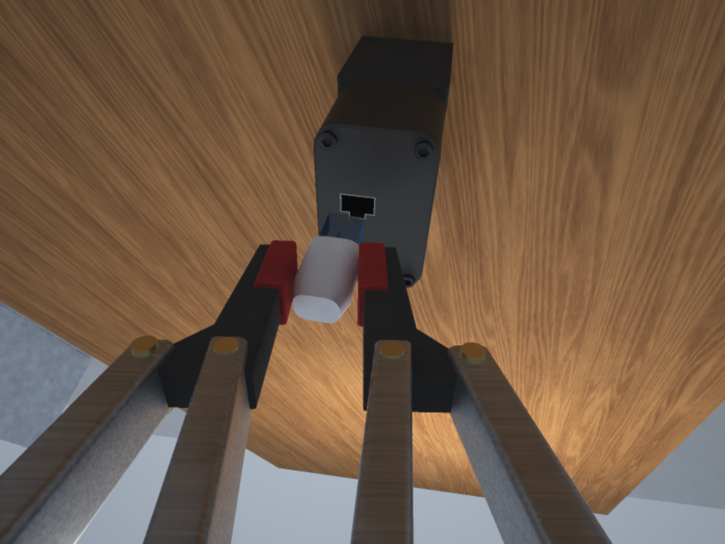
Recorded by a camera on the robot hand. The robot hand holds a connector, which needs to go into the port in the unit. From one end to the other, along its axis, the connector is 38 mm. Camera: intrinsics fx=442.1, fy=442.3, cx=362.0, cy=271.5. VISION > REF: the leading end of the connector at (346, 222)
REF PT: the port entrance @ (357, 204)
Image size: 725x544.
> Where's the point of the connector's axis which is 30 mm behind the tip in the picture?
(324, 287)
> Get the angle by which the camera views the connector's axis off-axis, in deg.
38.5 degrees
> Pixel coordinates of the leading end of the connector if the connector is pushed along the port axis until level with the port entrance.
(357, 192)
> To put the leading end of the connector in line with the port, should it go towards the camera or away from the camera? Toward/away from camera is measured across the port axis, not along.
Away
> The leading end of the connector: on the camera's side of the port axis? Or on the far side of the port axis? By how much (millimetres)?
Camera's side, 5.0 mm
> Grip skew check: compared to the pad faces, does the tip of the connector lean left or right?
Right
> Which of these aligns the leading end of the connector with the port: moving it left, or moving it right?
Right
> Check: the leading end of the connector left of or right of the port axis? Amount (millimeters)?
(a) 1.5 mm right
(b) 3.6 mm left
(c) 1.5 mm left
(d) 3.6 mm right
c
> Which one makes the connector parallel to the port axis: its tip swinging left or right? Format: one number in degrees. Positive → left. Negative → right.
0.6
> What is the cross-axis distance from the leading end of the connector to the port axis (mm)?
5.2 mm
